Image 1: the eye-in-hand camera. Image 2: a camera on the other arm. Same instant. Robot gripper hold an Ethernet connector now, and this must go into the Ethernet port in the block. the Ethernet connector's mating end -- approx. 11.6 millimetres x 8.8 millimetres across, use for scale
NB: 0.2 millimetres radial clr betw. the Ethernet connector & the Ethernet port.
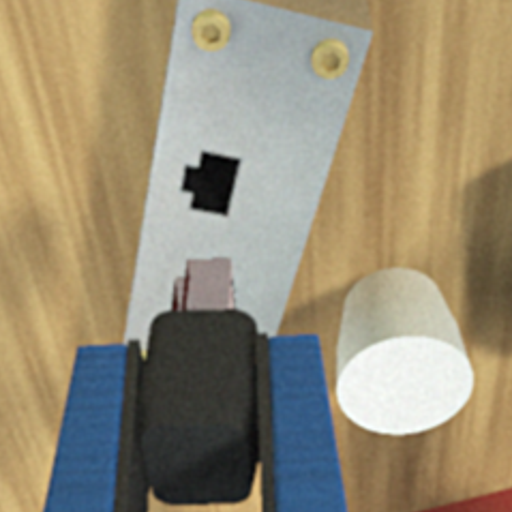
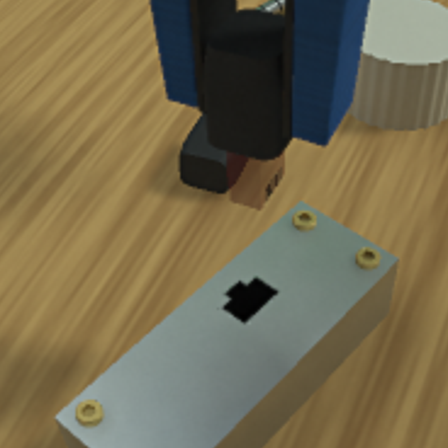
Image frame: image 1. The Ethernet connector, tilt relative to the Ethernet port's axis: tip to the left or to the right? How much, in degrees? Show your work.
Tip at (212, 289)
30 mm back along its center line: (201, 430)
If it were straight, that would be at (206, 434)
The difference has a component of 5.9 px to the left
At about 7.67 px/mm, that's 5.9 / 7.67 = 0.8 mm
Its tail end leans asin(0.8 / 30) = 2° that way, so its tip points to the right
Final answer: 2° right
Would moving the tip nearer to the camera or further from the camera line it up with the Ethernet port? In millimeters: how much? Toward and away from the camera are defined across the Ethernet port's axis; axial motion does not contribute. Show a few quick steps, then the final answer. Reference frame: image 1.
Image 1: tip at (212, 289), Ethernet port at (214, 184)
Image 2: tip at (258, 188), Ethernet port at (250, 299)
Let g be the gap along the axis, d the offset away from image 1's camera, and s the offset to the right in image 1
s ≈ 0.5 mm
In image 1 it looks 15.4 mm out along the axis: 0.54 g + 0.84 d = 15.4
In image 2 it looks 22.2 mm out along the axis: 0.62 g - 0.66 d - 0.43 s = 22.2
Solving: g = 33.1 mm, d = -2.9 mm
Final answer: 2.9 mm further
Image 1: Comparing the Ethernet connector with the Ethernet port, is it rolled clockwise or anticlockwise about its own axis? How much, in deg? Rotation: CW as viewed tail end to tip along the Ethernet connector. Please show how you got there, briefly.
Across its tip, its midline runs from (184, 290) to (241, 288)
Matched to the Ethernet port, that would run from (184, 283) to (241, 295)
So it's rolled about 16° anticlockwise
Final answer: 16° anticlockwise
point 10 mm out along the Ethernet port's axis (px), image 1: (213, 217)
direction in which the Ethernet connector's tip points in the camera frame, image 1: [0.00, -0.74, 0.67]
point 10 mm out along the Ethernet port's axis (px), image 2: (249, 271)
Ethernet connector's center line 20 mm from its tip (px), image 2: (256, 108)
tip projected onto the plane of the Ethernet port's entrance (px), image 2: (259, 292)
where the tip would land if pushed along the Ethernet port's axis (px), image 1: (218, 169)
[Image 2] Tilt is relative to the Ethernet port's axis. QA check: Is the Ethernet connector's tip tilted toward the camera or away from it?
The tip is tilted 2° toward the camera.
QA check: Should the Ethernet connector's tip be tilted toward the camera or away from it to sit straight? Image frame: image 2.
The tip should be tilted 2° away from the camera.
